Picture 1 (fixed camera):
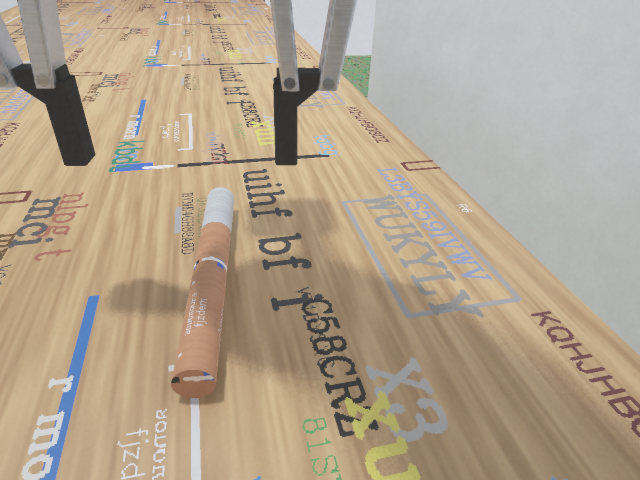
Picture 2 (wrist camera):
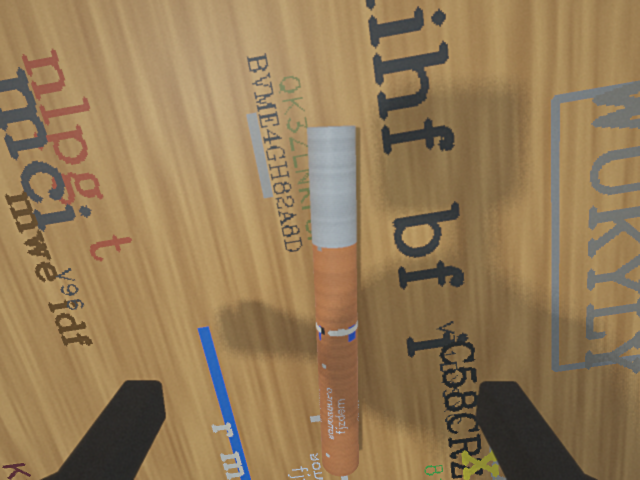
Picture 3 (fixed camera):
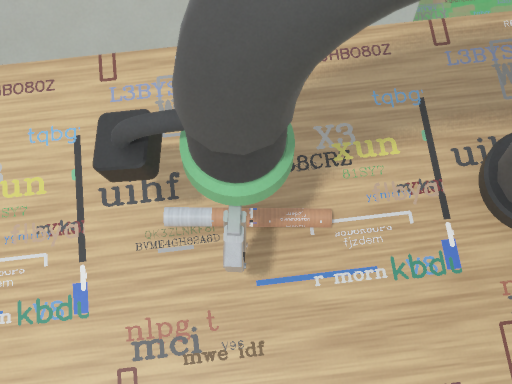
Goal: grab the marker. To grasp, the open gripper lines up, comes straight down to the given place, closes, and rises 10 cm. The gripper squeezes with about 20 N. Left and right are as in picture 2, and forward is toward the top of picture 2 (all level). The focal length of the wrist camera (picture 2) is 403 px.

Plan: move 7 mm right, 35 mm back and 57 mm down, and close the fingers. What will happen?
It's held firmly, and lifts cleanly.

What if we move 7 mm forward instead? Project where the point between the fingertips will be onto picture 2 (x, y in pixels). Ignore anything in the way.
[320, 375]

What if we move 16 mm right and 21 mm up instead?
[397, 470]

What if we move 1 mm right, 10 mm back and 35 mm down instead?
[324, 356]
